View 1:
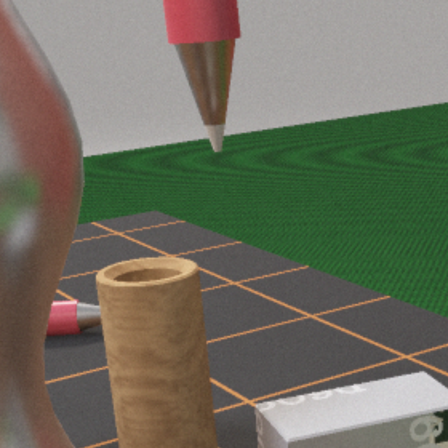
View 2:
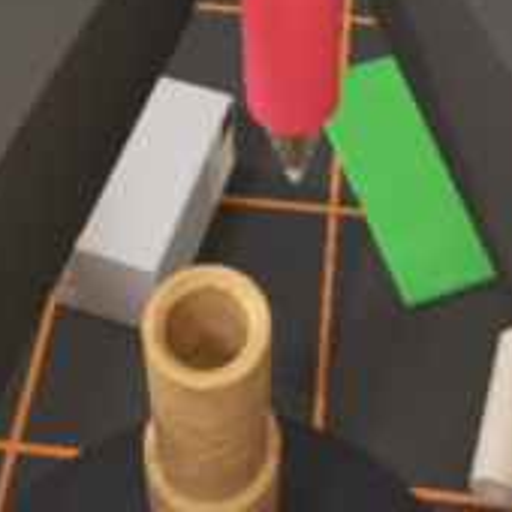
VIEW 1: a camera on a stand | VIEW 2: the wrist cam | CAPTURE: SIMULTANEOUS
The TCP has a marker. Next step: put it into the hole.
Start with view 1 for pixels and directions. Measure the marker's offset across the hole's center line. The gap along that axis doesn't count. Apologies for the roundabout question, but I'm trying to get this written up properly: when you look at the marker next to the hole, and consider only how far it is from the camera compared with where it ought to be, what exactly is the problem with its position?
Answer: It's too close to the camera
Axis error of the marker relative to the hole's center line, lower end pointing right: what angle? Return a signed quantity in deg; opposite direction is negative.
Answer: 1
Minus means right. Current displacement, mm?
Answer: -15 mm
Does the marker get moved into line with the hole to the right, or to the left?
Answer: left
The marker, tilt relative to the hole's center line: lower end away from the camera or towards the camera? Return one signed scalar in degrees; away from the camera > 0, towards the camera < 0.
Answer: -2
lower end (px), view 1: (217, 151)
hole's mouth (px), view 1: (147, 269)
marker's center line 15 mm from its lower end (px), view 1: (207, 61)
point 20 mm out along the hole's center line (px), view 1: (133, 160)
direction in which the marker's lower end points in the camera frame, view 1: [0.07, 0.94, 0.34]
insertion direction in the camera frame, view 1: [0.05, 0.93, 0.36]
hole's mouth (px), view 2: (206, 322)
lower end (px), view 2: (295, 179)
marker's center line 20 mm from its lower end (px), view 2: (293, 88)
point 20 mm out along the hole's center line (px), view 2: (203, 246)
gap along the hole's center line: 21 mm
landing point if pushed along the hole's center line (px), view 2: (291, 262)
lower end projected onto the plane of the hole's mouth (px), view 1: (229, 270)
